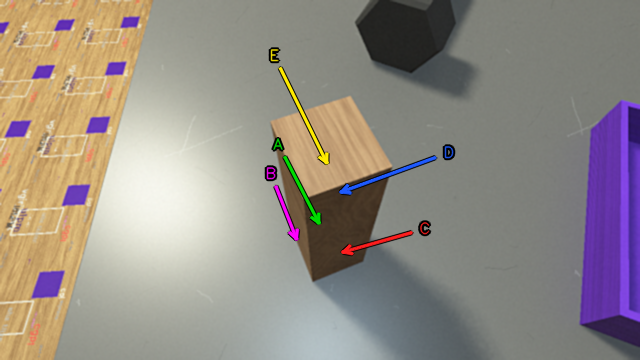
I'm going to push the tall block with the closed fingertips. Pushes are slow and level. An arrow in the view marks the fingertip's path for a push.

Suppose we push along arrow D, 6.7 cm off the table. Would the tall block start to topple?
Yes
